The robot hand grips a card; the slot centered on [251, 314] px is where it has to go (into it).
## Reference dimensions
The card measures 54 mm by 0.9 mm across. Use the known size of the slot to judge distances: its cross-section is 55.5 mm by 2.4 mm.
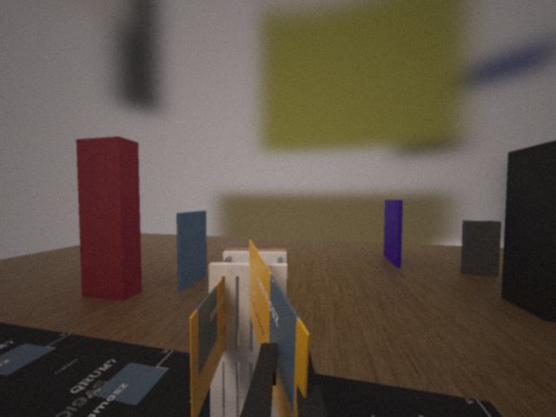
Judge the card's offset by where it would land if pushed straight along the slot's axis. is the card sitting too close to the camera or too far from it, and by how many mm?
too close to the camera, 27.6 mm
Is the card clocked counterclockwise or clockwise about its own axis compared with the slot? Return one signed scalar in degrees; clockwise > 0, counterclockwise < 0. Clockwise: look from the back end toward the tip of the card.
0
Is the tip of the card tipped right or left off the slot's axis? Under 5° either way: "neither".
left
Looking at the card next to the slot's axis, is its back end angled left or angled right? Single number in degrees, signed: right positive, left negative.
21
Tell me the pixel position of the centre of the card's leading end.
[250, 278]
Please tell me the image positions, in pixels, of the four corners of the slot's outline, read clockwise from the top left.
[249, 276], [252, 276], [252, 352], [249, 352]
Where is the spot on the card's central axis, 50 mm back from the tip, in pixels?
[270, 330]
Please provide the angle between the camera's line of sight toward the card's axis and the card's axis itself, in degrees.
29°
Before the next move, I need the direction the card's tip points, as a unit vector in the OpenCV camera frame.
[-0.31, -0.16, 0.94]
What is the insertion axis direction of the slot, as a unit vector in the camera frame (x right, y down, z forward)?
[0.03, -0.04, 1.00]
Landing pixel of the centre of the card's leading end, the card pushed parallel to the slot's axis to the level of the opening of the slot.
[251, 274]
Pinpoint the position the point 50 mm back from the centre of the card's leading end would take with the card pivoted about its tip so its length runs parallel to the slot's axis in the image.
[230, 320]
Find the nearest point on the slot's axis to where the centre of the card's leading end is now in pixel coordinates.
[249, 320]
